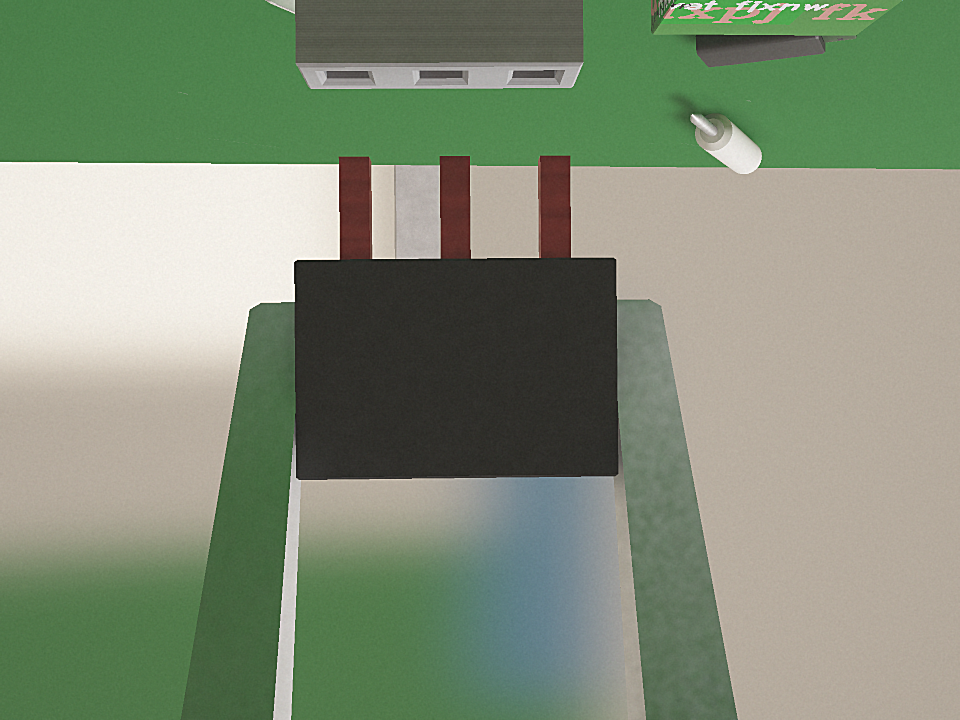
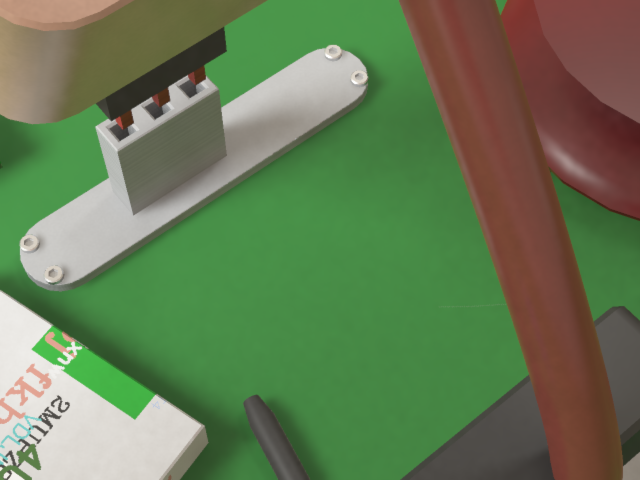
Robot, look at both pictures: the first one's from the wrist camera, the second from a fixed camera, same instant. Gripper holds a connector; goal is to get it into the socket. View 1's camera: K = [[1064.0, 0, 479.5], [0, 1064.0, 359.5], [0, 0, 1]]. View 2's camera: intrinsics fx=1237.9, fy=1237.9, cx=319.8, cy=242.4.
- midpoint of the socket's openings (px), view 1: (440, 78)
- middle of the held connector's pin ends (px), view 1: (454, 158)
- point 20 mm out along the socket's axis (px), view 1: (442, 235)
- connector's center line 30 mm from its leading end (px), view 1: (457, 406)
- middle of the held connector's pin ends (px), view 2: (161, 100)
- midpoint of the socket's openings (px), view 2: (157, 106)
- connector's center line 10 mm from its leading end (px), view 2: (157, 77)
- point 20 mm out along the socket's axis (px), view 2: (149, 62)
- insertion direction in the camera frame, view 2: [0.00, 0.50, 0.86]
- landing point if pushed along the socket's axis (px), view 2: (166, 124)
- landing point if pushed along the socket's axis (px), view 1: (453, 63)
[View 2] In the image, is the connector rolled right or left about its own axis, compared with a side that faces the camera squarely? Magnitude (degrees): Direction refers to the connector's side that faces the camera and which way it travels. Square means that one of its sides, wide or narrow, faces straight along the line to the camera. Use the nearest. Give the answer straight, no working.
right, 26°
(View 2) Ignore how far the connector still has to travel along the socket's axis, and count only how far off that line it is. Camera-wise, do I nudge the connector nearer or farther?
farther
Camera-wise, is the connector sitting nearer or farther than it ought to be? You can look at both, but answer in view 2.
nearer
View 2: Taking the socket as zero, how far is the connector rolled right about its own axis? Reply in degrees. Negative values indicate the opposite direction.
0
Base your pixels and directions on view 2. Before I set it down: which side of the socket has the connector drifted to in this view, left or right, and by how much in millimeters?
Right, 1 millimeter
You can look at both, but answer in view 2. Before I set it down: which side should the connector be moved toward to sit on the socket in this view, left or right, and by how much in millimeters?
Left, 1 millimeter
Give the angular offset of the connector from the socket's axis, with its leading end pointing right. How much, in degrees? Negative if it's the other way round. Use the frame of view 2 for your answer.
0
